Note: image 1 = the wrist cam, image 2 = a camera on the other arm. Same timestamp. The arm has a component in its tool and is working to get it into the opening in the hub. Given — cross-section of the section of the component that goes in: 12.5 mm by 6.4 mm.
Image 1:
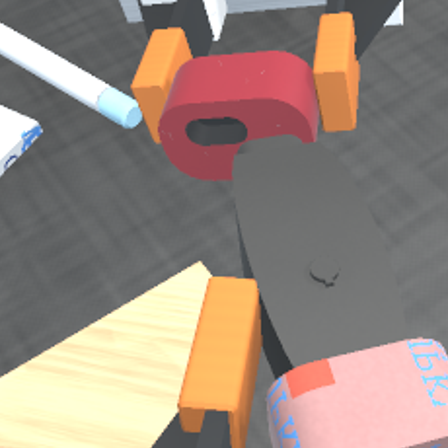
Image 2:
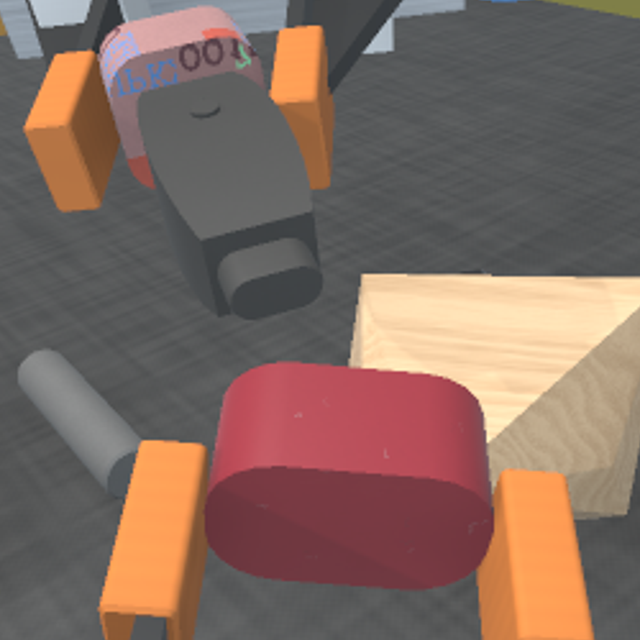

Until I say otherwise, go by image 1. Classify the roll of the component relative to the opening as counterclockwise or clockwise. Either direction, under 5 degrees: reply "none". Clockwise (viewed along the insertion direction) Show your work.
Across its leading end, its midline runs from [237, 155] to [300, 145]
Matched to the opening, that would run from [238, 159] to [300, 140]
So it's rolled about 10° clockwise
Final answer: clockwise

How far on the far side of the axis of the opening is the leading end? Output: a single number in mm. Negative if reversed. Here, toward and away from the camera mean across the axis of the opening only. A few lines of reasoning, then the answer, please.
Image 1: leading end at [269, 150], opening at [216, 131]
Image 2: leading end at [277, 293], opening at [382, 414]
Let g be the gap along the axis, d the offset away from image 1's camera, and s the offset to the right in image 1
s ≈ 10.5 mm
In image 1 it looks 0.4 mm out along the axis: 0.65 g + 0.76 d - 0.04 s = 0.4
In image 2 it looks 15.1 mm out along the axis: 0.7 g - 0.68 d - 0.21 s = 15.1
Solving: g = 14.1 mm, d = -11.0 mm
Final answer: -11.0

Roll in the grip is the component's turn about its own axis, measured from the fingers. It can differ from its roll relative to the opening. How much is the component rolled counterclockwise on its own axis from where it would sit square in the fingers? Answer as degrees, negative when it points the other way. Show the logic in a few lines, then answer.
Across its leading end, its midline runs from [237, 155] to [300, 145]
Square in the fingers, that would run from [237, 154] to [300, 145]
So it's rolled about 2° counterclockwise
Final answer: 2

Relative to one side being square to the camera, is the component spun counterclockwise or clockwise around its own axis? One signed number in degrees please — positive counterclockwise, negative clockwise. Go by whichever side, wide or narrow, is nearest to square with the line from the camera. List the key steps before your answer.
Across its leading end, its midline runs from [237, 155] to [300, 145]
Square to the camera, that would run from [238, 160] to [300, 139]
So it's rolled about 12° clockwise
Final answer: -12
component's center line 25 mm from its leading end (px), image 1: [304, 251]
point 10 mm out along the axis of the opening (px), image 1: [207, 164]
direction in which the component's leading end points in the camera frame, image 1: [-0.29, -0.77, 0.57]
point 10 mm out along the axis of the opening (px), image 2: [383, 359]
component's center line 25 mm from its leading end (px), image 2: [232, 197]
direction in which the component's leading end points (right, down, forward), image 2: [0.30, 0.67, -0.68]
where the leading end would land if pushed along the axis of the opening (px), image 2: [267, 368]
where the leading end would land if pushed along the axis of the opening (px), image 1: [278, 102]
